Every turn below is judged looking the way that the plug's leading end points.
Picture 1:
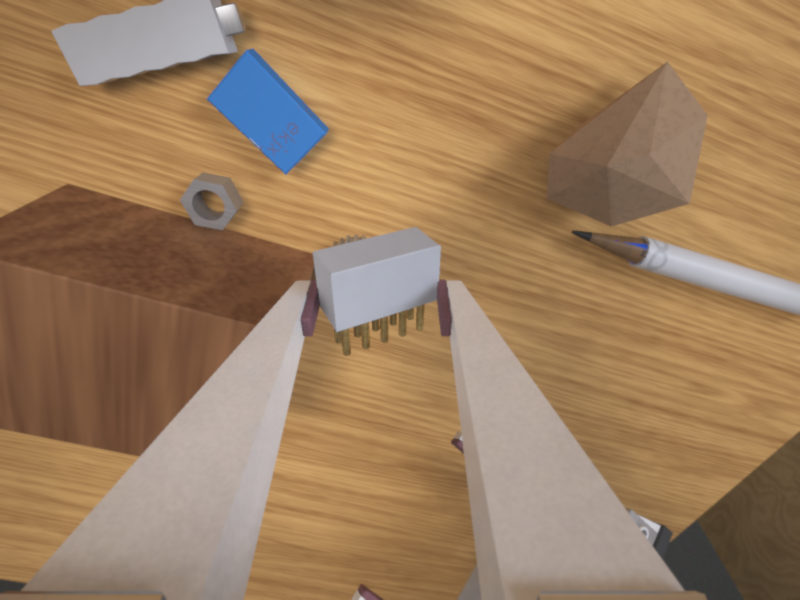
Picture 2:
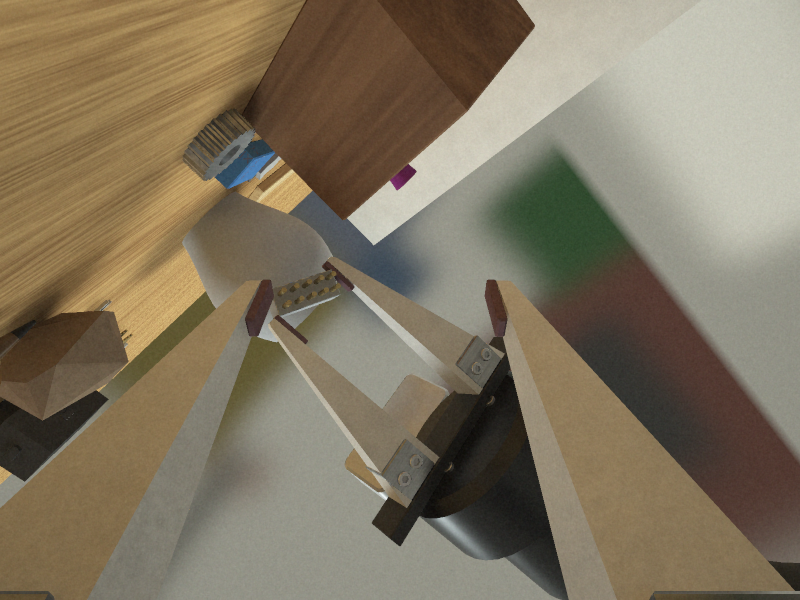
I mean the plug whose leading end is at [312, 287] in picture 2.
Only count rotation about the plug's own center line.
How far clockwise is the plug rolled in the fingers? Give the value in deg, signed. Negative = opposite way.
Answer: -28
